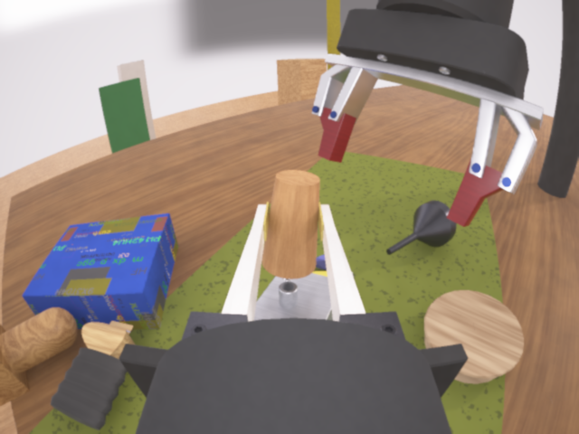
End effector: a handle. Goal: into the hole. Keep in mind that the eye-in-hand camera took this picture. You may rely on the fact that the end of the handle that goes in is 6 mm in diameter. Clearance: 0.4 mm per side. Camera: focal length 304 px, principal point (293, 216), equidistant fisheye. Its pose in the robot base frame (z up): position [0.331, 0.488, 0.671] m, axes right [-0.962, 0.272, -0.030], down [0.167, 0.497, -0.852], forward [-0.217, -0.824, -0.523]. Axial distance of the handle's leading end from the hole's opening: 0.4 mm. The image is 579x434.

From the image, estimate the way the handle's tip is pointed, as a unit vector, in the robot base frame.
[0.14, 0.03, -0.99]

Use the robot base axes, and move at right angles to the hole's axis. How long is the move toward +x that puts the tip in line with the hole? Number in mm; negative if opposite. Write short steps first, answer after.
Move to the right ≈ 0.5 mm, along [-0.97, 0.25, -0.03]
Move further from the camera ≈ -7.2 mm, along [-0.25, -0.97, -0.07]
x: 0.5 × -0.97 + -7.2 × -0.25 = 1.3 mm
Final answer: 1.3

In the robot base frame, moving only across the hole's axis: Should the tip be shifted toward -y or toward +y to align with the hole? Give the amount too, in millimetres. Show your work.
Move to the right ≈ 0.5 mm, along [-0.97, 0.25, -0.03]
Move further from the camera ≈ -7.2 mm, along [-0.25, -0.97, -0.07]
y: 0.5 × 0.25 + -7.2 × -0.97 = 7.1 mm
Final answer: +y, 7.1 mm

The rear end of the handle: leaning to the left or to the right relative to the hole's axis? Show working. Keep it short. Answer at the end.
Tip at (287, 278)
50 mm back along its center line: (295, 200)
If it were straight, that would be at (286, 200)
The difference has a component of 9.4 px to the right
At about 2.0 px/mm, that's 9.4 / 2.0 = 4.7 mm
Its rear end leans asin(4.7 / 50) = 5° that way, so its tip points to the left
Final answer: Right

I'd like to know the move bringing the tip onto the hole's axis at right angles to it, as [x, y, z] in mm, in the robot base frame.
[1.3, 7.1, 0.5]

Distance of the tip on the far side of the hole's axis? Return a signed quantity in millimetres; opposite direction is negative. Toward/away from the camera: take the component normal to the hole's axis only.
7.2

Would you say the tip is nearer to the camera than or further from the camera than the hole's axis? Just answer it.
Further
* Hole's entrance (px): (288, 287)
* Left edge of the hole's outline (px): (282, 287)
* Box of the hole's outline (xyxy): [282, 283, 294, 291]
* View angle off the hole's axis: 49 deg
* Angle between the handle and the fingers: 91 deg
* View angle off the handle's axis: 51 deg
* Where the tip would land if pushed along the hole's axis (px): (287, 279)
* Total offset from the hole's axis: 7.2 mm
